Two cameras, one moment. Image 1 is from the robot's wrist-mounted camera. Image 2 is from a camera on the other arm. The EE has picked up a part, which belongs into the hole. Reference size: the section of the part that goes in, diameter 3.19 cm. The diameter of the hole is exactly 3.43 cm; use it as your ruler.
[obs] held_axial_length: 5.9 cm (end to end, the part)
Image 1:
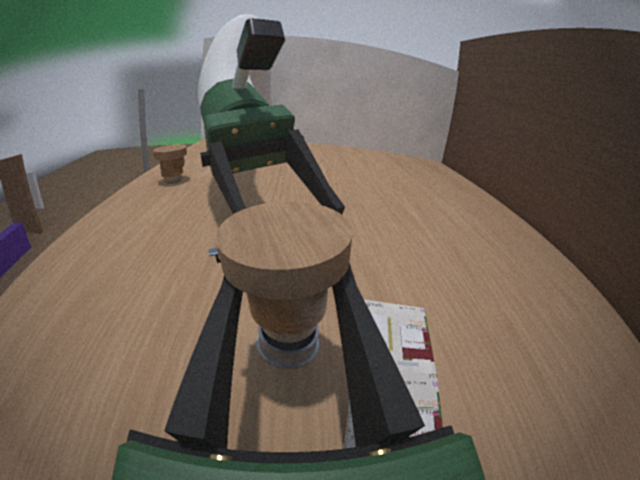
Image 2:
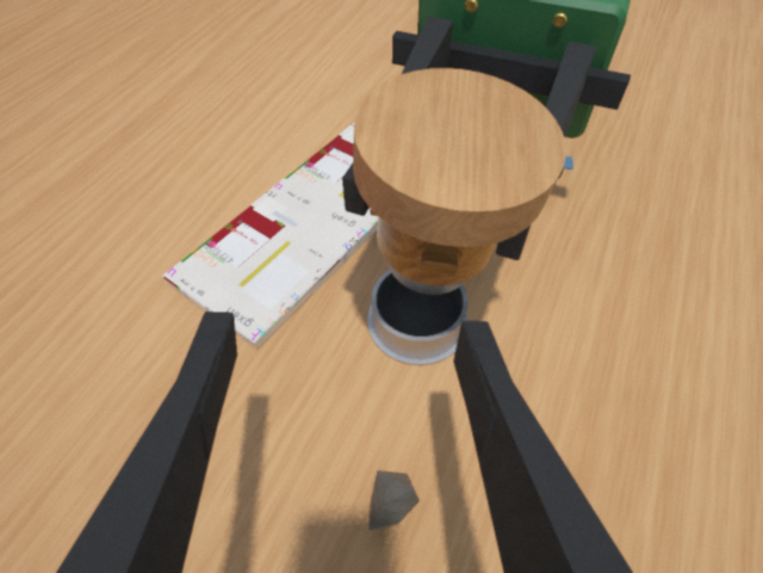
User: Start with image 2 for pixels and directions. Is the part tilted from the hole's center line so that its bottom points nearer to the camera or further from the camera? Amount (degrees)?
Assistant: 2.4° further

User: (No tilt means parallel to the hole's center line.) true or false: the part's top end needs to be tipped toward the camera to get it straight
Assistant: false

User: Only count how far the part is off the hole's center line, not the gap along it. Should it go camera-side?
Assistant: Yes.

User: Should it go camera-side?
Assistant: Yes.

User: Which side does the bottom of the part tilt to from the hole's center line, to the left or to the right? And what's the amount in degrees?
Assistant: 4.7° left

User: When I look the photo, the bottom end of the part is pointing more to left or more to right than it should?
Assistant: left
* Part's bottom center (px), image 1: [289, 321]
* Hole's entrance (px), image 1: [288, 328]
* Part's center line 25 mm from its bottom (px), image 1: [287, 288]
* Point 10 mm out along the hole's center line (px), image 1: [289, 318]
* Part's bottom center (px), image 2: [429, 260]
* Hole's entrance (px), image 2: [419, 299]
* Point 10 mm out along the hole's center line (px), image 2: [420, 283]
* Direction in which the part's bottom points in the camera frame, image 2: [-0.06, 0.55, 0.83]
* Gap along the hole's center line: 16 mm
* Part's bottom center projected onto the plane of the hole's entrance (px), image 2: [426, 285]
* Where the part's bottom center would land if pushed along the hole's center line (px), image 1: [288, 337]
